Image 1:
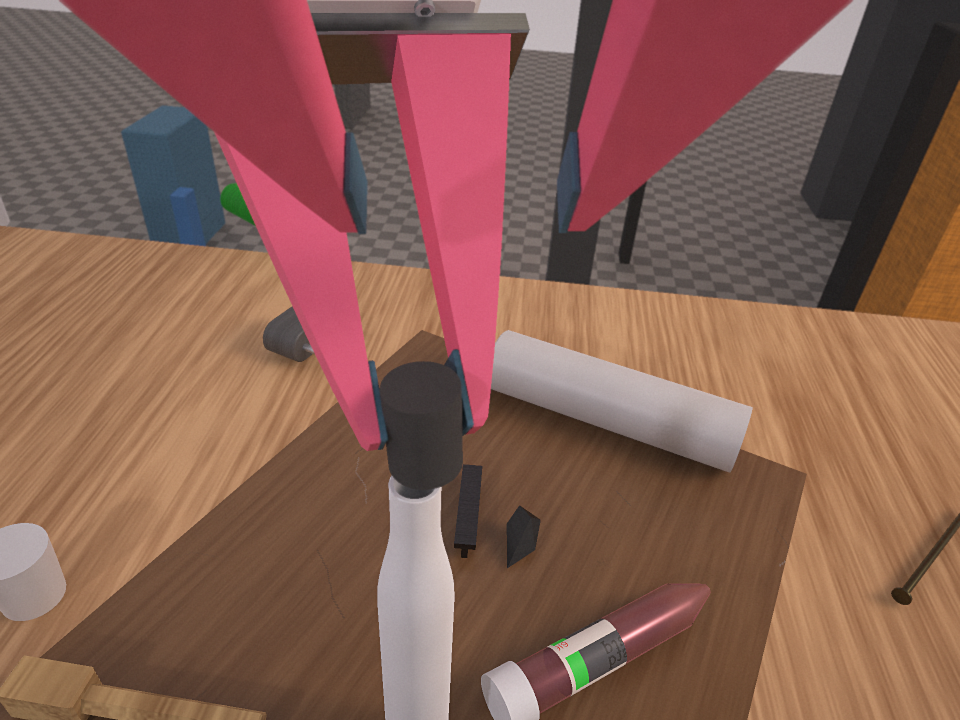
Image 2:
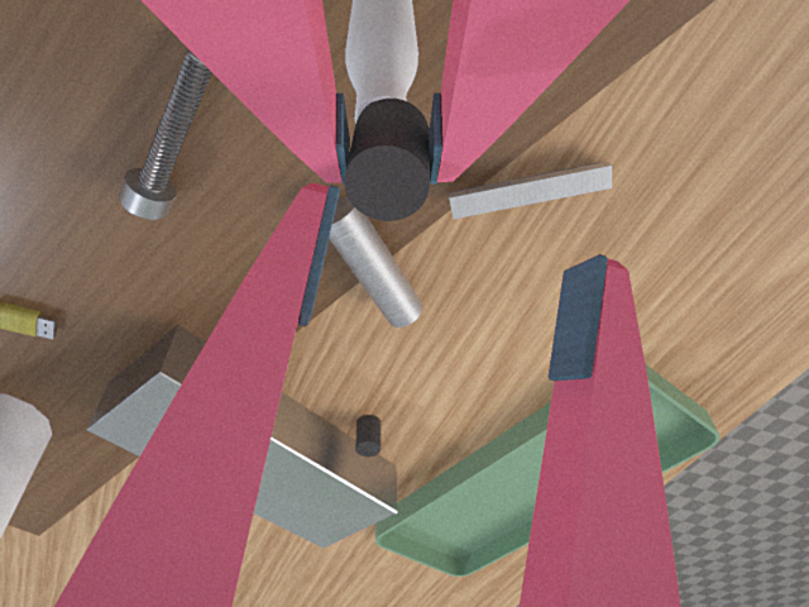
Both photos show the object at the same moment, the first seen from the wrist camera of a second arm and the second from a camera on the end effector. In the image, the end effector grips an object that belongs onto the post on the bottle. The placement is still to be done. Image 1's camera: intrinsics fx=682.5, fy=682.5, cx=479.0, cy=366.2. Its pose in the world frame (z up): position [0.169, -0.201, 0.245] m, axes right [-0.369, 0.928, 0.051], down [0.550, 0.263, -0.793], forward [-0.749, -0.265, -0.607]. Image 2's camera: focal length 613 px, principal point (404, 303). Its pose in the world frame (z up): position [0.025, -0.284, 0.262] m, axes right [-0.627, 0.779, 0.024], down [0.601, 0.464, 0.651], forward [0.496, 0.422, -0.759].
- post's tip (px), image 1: (415, 482)
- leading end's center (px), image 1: (425, 462)
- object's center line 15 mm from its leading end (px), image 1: (422, 412)
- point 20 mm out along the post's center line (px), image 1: (414, 416)
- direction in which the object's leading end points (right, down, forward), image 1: [0.00, 0.78, 0.62]
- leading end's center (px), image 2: (392, 133)
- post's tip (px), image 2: (381, 121)
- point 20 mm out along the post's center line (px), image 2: (380, 163)
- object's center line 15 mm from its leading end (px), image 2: (388, 167)
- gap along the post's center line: 6.1 mm
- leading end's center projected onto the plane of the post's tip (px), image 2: (391, 122)
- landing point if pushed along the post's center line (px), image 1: (425, 481)

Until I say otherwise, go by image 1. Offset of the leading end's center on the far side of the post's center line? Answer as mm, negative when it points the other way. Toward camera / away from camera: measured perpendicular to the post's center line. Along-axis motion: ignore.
0.3

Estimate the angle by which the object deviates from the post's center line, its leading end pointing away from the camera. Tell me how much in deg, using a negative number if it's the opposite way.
1
